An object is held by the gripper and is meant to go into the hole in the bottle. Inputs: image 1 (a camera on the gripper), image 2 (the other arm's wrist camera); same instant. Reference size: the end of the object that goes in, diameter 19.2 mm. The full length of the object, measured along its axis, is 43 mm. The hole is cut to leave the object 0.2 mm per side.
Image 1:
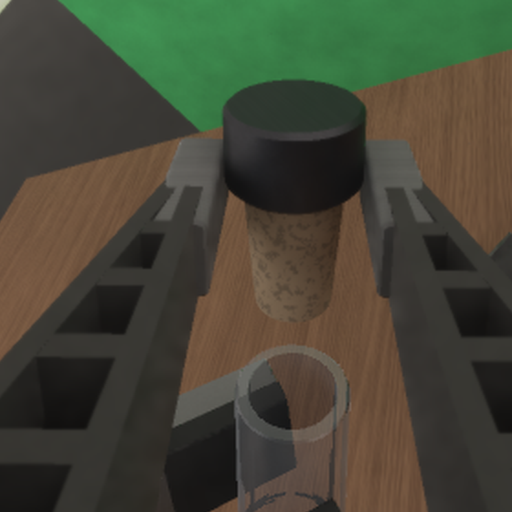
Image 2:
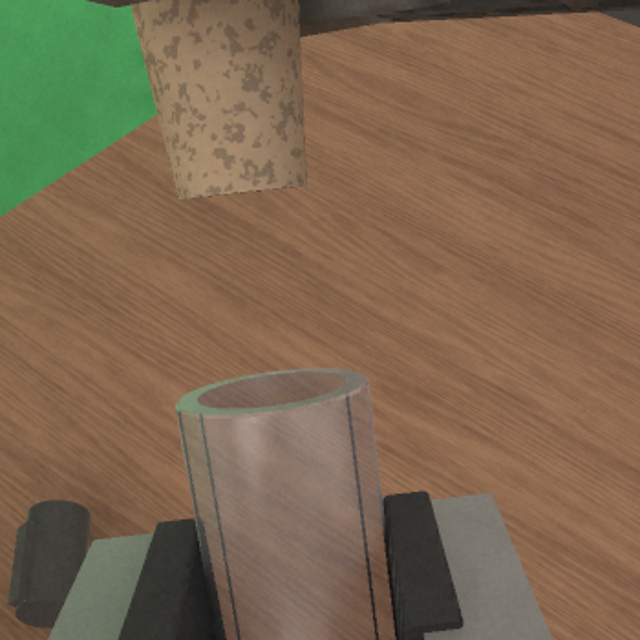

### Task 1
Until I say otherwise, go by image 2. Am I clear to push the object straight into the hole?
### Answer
Yes. It's lined up and straight, so slide it straight in.
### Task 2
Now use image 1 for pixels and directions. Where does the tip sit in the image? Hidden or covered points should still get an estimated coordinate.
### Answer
[293, 294]
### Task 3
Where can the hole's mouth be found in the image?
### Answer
[292, 388]
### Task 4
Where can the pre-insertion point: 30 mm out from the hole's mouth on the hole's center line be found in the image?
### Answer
[293, 273]
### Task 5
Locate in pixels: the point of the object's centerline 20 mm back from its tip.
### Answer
[293, 209]
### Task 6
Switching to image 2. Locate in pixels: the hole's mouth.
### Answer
[272, 389]
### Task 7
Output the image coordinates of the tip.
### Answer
[243, 192]
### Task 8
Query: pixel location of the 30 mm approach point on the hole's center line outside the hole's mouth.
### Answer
[237, 149]
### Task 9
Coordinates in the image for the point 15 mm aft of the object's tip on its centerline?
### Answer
[224, 61]
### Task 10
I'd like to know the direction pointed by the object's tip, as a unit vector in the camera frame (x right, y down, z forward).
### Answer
[0.11, 0.96, 0.27]
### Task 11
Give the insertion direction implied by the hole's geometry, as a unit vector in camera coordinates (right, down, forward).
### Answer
[0.11, 0.96, 0.27]
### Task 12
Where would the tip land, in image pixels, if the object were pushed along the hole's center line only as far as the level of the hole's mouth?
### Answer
[272, 389]
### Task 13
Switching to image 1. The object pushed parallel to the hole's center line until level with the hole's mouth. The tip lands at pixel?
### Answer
[292, 388]
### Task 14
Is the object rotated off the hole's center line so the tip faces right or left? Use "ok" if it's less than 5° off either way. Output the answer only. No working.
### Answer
ok
